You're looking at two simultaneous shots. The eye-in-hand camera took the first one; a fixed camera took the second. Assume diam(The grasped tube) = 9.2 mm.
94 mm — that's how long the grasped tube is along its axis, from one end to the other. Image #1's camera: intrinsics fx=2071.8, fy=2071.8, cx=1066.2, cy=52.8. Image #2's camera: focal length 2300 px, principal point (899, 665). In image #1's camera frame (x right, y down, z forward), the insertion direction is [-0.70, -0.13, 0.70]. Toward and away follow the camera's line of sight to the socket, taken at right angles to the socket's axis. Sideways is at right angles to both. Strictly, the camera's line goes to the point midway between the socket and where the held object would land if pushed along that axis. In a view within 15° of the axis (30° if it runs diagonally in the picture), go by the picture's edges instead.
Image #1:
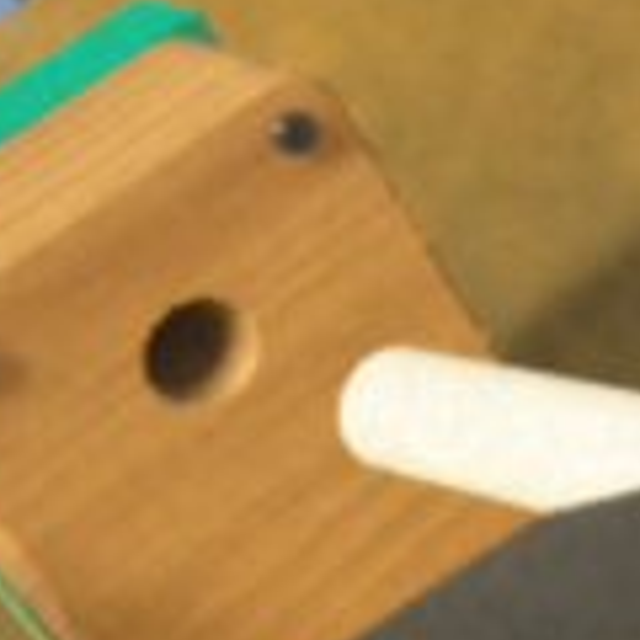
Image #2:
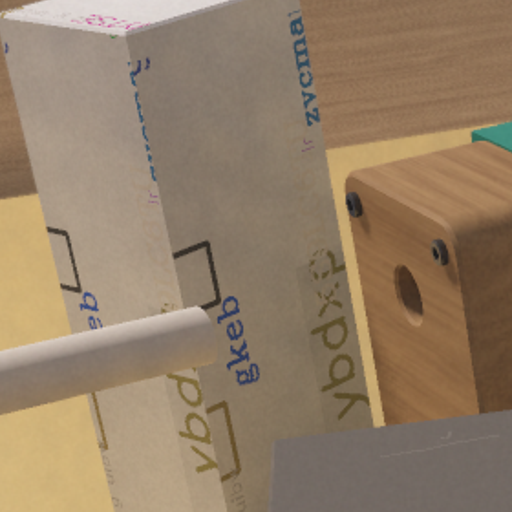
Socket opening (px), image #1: (200, 351)
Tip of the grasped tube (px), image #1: (396, 407)
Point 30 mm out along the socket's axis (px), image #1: (356, 437)
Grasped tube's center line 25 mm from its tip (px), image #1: (588, 452)
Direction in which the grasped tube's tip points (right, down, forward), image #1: [-0.75, -0.01, 0.67]
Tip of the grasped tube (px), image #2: (203, 335)
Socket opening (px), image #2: (408, 295)
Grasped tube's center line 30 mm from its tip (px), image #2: (19, 378)
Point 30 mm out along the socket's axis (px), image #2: (237, 340)
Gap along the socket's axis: 35.9 mm
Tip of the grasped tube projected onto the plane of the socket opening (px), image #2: (411, 280)
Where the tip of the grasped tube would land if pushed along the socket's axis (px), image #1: (203, 307)

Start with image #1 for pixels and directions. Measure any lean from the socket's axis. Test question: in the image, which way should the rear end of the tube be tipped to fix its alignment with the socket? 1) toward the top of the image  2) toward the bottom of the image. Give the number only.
2

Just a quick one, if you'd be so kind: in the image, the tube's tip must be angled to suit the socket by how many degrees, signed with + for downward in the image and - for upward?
-7°

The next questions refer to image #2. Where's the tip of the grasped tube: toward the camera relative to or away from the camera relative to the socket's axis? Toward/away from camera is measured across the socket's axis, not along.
Toward

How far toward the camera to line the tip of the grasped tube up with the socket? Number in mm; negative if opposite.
-3.3
